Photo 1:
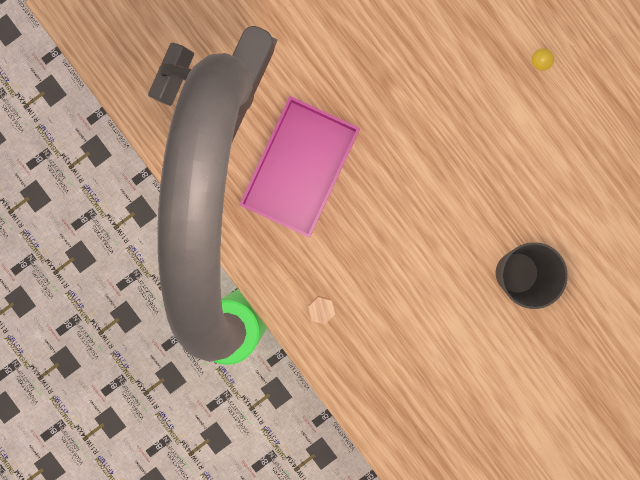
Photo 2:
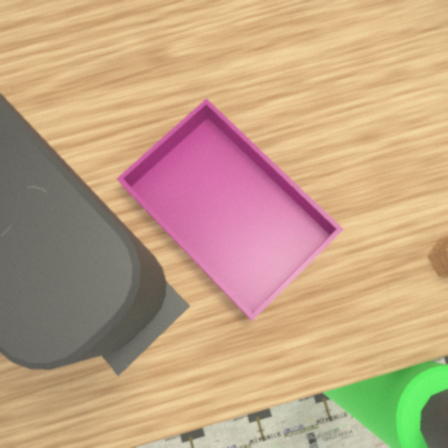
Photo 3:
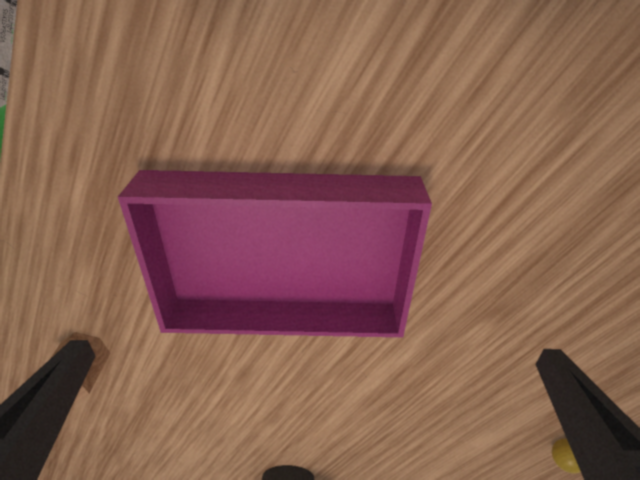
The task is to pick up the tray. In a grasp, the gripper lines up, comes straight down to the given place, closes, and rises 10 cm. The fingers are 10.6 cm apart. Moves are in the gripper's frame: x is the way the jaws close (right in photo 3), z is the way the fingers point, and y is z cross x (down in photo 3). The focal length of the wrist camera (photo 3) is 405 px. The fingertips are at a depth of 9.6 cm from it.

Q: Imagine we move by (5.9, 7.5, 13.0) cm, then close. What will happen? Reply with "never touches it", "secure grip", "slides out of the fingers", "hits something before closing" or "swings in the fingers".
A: secure grip
